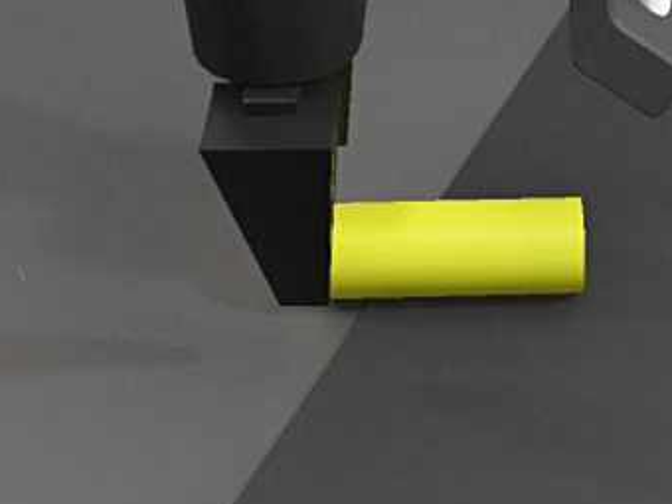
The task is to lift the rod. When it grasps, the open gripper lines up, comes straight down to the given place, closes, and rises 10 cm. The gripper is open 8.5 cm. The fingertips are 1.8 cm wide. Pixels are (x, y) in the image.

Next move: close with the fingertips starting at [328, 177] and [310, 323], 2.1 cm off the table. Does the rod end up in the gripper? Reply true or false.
true
